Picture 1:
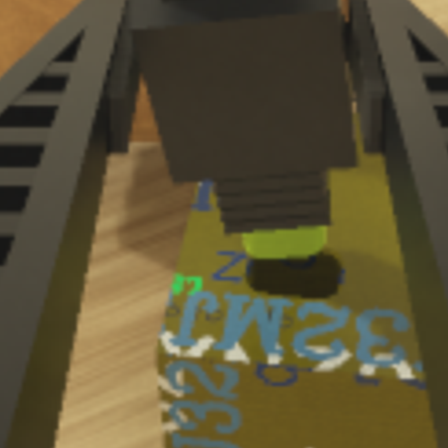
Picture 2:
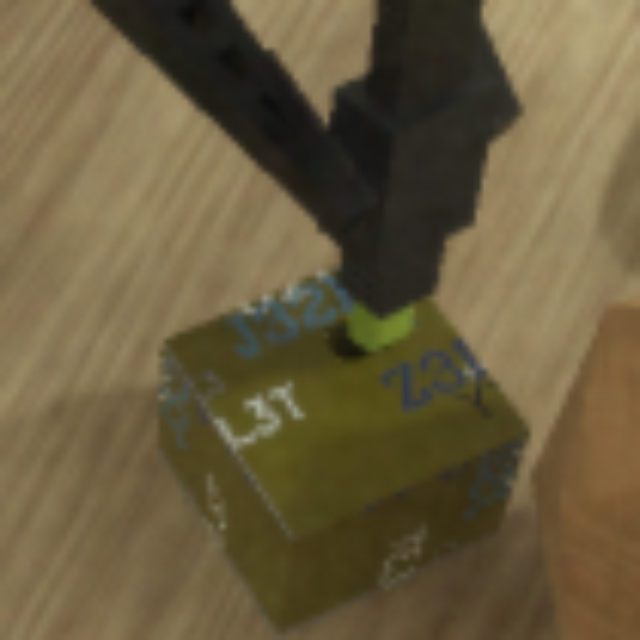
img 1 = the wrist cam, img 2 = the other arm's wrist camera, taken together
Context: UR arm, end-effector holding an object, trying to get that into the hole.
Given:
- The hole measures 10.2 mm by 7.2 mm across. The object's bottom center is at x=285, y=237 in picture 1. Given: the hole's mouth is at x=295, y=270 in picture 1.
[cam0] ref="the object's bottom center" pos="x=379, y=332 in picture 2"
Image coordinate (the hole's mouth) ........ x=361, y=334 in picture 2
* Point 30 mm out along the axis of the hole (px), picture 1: x=294, y=68
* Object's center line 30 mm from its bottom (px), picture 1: x=251, y=61
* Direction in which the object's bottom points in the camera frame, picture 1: [0.13, 0.67, 0.73]
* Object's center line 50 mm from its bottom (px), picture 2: x=424, y=36
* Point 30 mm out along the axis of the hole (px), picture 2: x=385, y=197
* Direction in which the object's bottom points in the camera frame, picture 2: [0.02, 0.59, 0.80]
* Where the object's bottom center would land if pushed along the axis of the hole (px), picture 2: x=377, y=343
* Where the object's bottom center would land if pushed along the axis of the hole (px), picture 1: x=285, y=252

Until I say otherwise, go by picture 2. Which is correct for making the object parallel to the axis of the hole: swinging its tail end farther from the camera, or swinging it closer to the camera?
Closer

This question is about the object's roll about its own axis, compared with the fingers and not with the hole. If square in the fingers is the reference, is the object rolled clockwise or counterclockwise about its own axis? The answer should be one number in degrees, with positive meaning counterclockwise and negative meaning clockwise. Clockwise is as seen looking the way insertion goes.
0

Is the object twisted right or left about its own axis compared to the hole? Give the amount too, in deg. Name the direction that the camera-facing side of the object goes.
Right, 8°

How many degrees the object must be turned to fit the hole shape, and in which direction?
8° clockwise
